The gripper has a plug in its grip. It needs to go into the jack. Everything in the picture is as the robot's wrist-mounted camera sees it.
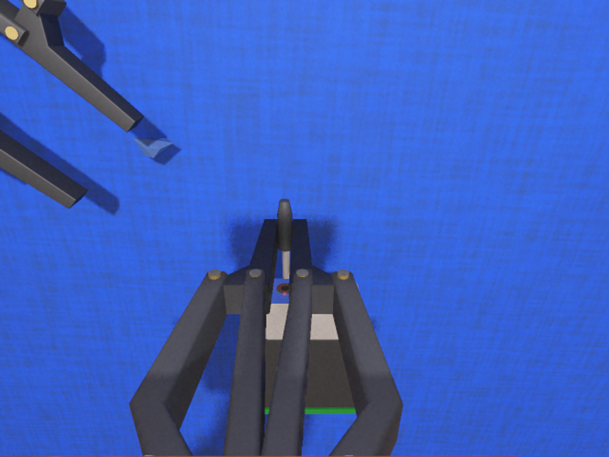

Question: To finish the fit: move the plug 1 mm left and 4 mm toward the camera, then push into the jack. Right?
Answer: Not yet. That move goes the wrong way. Move the plug 1 mm left and 4 mm away from the camera. Then guide it straight in.
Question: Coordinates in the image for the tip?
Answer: x=286, y=277
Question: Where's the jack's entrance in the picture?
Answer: x=285, y=288
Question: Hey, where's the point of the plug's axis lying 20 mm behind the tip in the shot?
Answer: x=285, y=244
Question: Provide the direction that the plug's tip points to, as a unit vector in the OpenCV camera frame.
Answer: [0.00, 0.89, 0.46]
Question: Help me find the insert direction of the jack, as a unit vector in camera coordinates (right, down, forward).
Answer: [0.00, 0.89, 0.45]
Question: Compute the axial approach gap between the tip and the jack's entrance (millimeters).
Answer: 9
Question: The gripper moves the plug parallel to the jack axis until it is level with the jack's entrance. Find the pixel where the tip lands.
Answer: x=286, y=292
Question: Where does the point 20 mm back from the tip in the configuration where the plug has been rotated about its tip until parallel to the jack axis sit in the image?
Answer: x=285, y=244
